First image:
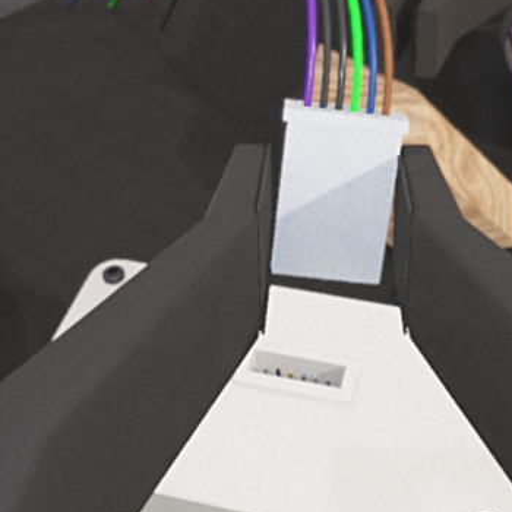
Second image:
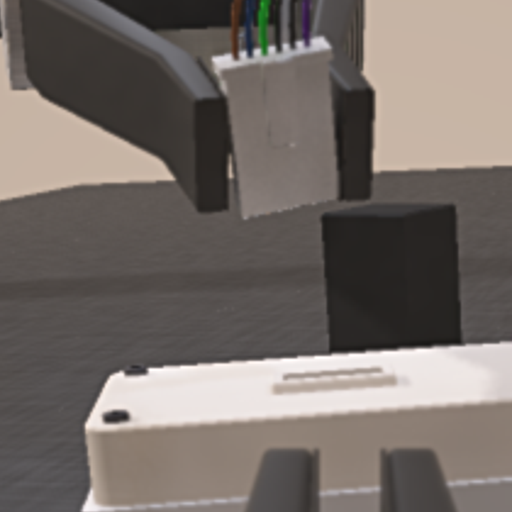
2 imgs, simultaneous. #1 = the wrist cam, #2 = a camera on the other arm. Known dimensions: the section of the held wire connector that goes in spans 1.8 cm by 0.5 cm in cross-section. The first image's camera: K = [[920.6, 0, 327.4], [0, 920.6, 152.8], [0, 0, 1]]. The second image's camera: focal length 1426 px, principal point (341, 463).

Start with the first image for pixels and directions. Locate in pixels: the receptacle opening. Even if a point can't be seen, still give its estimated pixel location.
(296, 368)

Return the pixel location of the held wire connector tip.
(324, 273)

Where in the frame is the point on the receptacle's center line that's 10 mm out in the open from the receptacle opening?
(296, 334)

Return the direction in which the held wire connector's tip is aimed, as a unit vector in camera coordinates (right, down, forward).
[-0.13, 0.95, 0.29]

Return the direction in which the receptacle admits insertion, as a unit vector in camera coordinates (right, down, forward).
[-0.01, 0.78, 0.63]

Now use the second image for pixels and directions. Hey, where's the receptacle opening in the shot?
(332, 373)

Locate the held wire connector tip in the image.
(287, 202)

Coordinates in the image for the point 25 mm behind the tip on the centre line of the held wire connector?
(273, 71)

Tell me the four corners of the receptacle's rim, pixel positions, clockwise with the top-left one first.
(282, 374), (381, 366), (384, 372), (282, 380)

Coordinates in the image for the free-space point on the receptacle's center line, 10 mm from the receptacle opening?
(329, 319)

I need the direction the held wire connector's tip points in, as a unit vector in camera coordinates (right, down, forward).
[0.07, 0.78, 0.62]

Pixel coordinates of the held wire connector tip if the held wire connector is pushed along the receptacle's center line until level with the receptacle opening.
(300, 372)

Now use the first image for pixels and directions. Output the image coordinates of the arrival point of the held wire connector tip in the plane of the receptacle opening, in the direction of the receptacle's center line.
(323, 388)

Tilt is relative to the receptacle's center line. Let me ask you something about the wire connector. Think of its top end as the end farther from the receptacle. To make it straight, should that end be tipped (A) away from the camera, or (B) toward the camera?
B

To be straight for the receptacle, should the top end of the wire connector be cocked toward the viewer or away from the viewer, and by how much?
Toward the viewer, 22°

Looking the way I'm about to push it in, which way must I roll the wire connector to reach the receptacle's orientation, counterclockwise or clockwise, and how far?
Clockwise, 13°.

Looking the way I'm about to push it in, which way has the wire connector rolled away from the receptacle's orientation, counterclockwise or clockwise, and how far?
Counterclockwise, 13°.

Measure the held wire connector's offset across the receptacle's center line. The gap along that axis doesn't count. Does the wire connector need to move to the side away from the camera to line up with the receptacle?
Yes

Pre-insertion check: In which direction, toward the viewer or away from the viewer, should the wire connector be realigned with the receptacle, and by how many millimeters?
Away from the viewer, 4.6 mm

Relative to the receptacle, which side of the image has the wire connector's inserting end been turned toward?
Left

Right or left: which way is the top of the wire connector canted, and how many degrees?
Right, 7 degrees

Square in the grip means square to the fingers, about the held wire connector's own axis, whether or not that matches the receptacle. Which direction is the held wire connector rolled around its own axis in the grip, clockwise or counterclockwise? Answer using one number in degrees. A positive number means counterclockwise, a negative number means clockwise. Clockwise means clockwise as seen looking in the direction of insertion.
2
